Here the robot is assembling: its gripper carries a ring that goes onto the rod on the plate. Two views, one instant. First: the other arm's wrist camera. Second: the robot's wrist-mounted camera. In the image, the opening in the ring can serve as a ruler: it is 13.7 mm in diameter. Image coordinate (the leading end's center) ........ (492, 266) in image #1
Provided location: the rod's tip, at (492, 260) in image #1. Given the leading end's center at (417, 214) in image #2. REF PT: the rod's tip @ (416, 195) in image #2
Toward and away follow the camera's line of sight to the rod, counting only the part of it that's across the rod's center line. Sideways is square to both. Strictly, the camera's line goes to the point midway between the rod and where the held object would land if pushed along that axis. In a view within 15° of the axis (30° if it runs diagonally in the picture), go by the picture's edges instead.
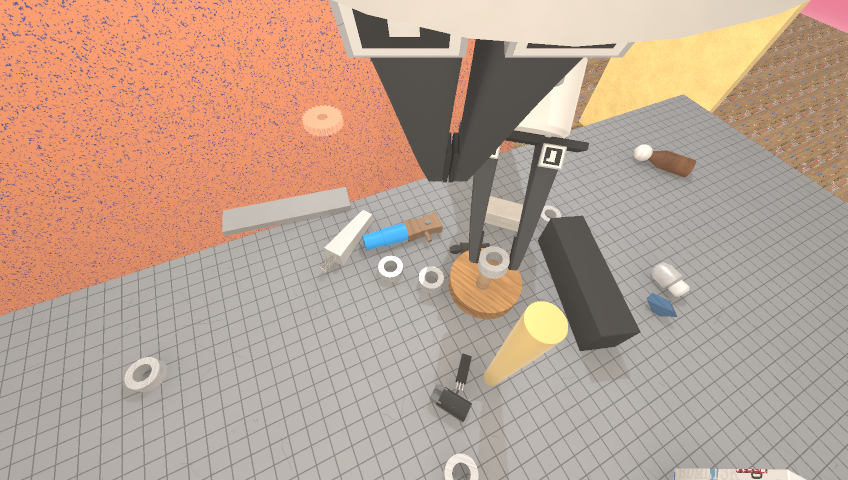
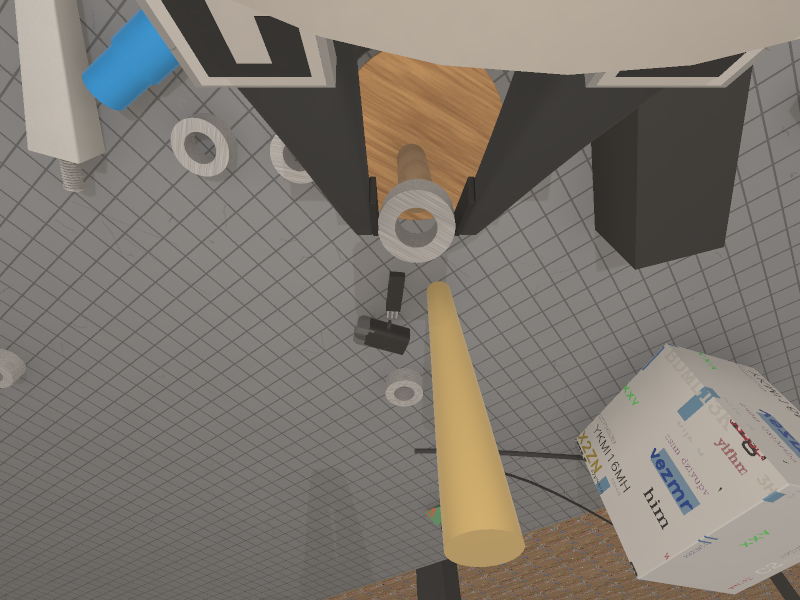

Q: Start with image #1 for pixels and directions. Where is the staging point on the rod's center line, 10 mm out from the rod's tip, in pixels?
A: (494, 254)

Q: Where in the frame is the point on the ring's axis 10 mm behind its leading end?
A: (494, 259)

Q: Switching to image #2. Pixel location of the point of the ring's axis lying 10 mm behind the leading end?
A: (416, 226)

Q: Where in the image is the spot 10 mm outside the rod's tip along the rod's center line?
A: (418, 206)

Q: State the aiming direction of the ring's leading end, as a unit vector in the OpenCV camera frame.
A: [0.09, -0.55, 0.83]

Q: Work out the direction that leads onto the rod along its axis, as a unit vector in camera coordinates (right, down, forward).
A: [0.00, -0.57, 0.82]

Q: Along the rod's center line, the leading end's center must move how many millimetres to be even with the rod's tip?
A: 1.2 mm

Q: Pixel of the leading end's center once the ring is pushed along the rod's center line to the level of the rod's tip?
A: (417, 213)

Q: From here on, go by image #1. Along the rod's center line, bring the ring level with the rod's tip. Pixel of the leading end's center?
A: (492, 266)

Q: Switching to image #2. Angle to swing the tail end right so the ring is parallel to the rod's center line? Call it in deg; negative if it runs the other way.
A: 5

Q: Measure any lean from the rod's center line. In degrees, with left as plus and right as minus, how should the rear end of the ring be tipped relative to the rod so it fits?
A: -5°

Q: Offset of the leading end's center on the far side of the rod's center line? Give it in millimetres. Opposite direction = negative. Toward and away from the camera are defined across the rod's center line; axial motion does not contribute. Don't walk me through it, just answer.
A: 6.3

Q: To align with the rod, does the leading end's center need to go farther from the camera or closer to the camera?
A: closer
